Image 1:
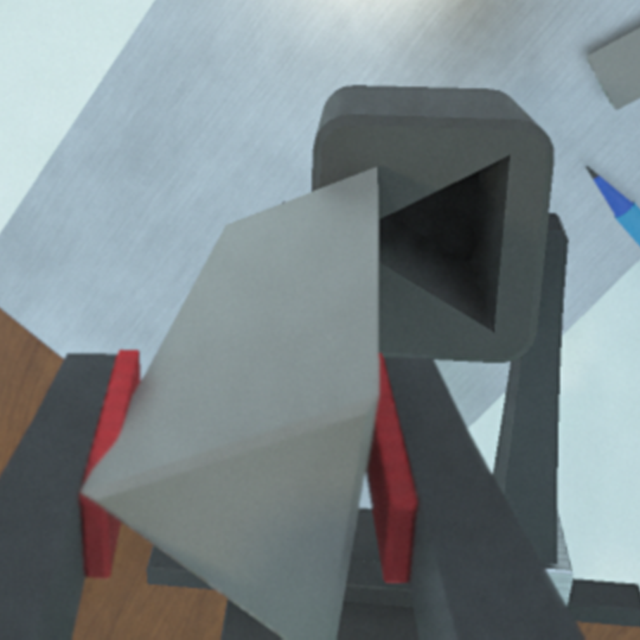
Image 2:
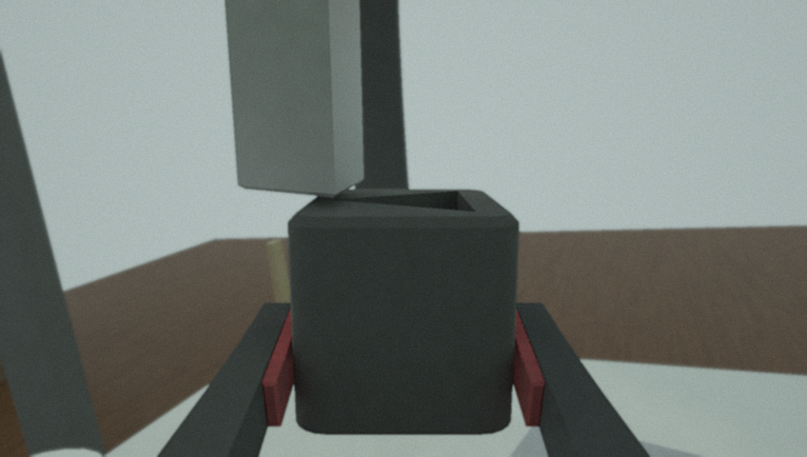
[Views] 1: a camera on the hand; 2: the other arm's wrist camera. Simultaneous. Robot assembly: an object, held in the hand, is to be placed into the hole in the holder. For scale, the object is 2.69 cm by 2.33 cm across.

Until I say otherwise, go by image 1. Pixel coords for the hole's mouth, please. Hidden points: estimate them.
(447, 243)
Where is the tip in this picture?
(318, 237)
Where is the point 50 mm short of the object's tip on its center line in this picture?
(293, 362)
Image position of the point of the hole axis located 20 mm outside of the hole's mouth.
(458, 283)
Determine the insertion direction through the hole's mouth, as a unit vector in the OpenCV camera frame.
[0.12, -0.27, 0.95]
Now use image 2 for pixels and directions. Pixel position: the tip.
(313, 189)
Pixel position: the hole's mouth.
(420, 199)
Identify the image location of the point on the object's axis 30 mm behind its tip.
(306, 30)
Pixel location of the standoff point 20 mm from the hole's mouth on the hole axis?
(421, 95)
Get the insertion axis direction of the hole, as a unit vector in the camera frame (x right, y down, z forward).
[0.00, 0.98, 0.19]
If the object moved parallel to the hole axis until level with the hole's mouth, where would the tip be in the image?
(313, 199)
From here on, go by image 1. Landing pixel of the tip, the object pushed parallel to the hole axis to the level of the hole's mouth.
(318, 233)
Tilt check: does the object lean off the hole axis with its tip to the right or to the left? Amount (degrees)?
right, 1°
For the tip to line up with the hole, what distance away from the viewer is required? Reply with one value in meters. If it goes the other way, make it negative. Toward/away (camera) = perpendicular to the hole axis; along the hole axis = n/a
0.0029
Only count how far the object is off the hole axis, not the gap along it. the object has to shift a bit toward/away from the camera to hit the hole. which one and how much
away, 2.9 mm
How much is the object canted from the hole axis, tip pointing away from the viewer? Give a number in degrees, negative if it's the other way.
0
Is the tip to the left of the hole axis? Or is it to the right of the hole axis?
left
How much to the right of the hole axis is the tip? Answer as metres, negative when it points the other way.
-0.0212
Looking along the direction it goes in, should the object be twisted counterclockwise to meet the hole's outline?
Yes.
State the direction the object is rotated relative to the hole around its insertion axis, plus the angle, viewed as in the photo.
clockwise, 6°
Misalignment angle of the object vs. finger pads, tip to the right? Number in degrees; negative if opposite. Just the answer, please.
7
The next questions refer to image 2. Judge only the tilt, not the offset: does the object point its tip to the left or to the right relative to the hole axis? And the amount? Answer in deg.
right, 1°
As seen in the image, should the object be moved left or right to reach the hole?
Right
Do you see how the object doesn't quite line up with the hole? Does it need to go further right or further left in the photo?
It needs to go further right.
